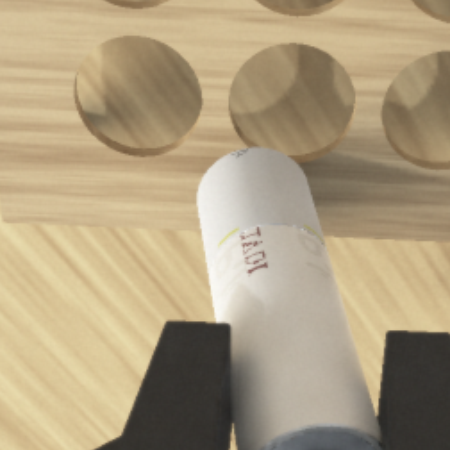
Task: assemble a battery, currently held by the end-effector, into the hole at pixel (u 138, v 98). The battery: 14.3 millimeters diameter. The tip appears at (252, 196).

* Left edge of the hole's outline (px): (74, 86)
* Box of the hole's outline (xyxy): [74, 35, 201, 156]
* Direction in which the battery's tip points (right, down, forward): [-0.15, -0.69, 0.71]
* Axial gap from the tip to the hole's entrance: 3.0 mm
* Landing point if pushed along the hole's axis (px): (253, 184)
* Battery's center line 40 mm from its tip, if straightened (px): (238, 397)
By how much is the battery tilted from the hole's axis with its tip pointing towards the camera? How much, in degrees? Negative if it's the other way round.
1
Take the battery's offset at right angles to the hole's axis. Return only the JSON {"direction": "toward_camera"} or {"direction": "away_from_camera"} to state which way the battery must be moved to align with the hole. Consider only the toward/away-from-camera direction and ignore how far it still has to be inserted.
{"direction": "toward_camera"}
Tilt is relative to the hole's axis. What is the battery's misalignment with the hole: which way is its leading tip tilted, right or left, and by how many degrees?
Left, 9 degrees
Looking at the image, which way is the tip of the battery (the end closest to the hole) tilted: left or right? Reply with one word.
left
